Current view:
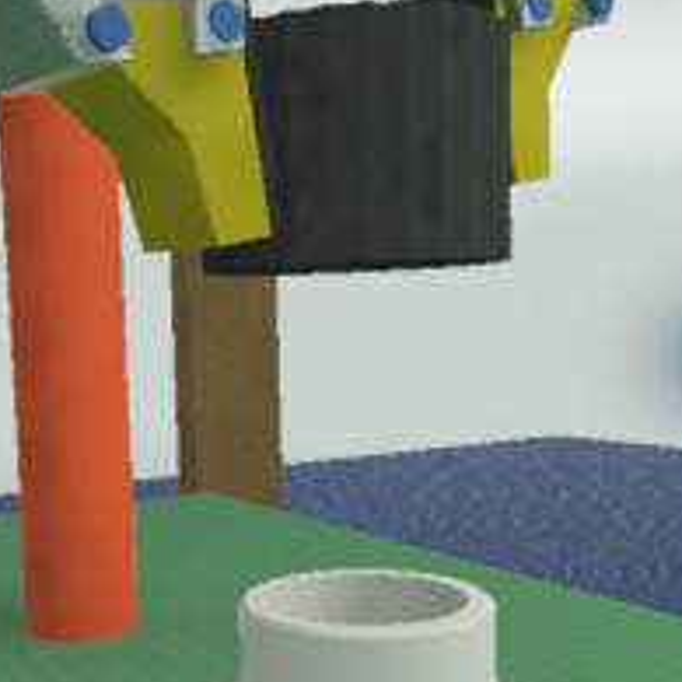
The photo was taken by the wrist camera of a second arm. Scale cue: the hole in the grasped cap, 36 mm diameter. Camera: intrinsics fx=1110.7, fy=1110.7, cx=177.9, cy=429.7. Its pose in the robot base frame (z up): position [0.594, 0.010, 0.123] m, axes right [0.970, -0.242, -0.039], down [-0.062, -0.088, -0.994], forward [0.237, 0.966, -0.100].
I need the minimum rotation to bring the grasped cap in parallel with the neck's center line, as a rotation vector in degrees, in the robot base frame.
[0, 0, 0]
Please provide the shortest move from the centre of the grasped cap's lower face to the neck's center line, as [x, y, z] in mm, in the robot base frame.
[0.6, 0.3, 0.0]
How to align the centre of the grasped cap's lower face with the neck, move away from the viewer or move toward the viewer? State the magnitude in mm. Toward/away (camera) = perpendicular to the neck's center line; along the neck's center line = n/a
away, 0.5 mm
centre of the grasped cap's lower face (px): (353, 268)
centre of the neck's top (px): (364, 597)
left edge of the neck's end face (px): (245, 597)
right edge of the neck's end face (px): (488, 597)
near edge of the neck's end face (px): (365, 631)
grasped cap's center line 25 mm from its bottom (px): (349, 75)
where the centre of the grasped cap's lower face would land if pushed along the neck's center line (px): (361, 598)
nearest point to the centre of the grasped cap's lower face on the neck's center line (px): (357, 268)
